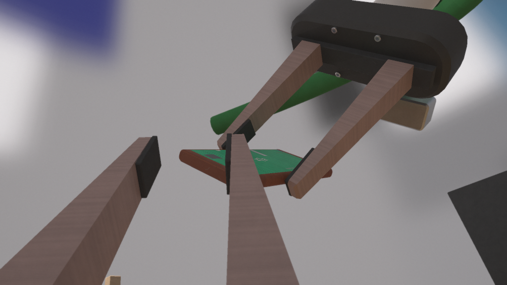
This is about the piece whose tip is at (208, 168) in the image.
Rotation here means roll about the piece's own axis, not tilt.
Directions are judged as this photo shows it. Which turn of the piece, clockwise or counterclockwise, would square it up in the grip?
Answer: clockwise
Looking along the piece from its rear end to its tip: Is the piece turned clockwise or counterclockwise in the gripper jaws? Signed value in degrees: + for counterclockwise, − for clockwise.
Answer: -5
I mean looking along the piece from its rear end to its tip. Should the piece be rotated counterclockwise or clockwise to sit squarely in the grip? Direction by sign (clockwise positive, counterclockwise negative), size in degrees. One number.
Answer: -5
